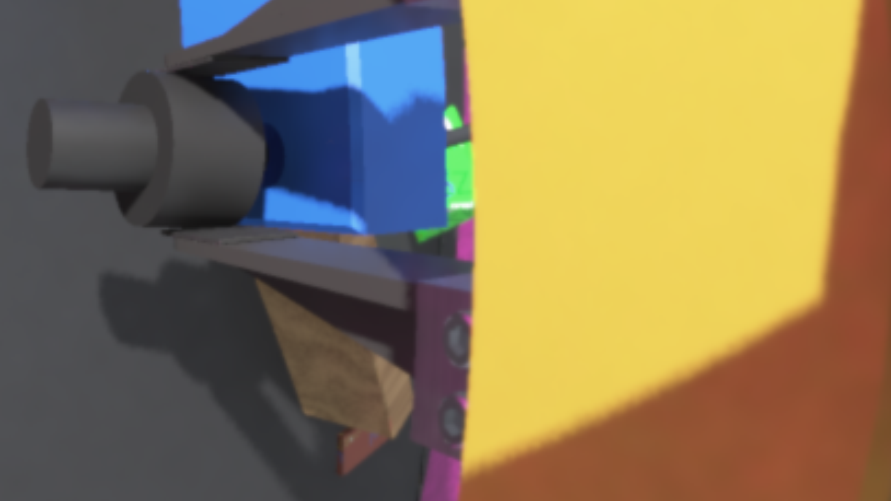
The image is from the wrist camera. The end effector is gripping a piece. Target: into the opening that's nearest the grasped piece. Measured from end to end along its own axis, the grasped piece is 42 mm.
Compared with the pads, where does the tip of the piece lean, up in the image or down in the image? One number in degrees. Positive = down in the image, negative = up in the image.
+5
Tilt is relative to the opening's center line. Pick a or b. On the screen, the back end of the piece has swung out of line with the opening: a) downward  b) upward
b
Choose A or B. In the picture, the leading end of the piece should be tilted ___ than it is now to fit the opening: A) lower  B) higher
B
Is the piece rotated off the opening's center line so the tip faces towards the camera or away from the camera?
towards
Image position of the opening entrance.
(262,156)
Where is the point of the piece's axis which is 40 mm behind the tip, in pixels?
(52,144)
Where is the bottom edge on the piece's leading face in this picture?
(259,173)
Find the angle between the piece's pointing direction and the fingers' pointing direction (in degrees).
89°
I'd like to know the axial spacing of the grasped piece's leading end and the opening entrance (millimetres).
0.6 mm
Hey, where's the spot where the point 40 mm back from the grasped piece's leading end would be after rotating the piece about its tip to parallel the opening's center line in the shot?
(66,159)
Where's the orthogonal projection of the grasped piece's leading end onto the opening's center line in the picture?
(259,156)
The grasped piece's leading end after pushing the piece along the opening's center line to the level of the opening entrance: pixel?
(262,155)
